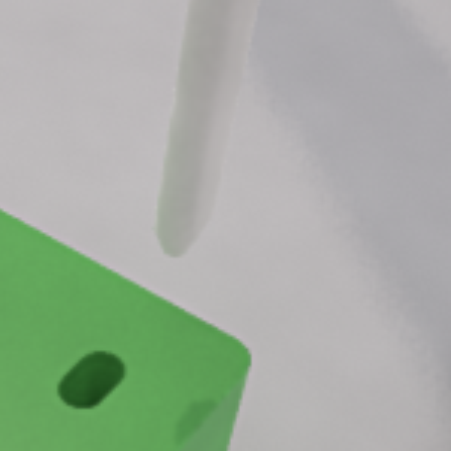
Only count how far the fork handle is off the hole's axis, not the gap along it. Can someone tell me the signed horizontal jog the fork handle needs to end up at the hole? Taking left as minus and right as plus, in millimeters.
-9.9 mm
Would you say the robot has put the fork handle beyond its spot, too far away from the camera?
Yes
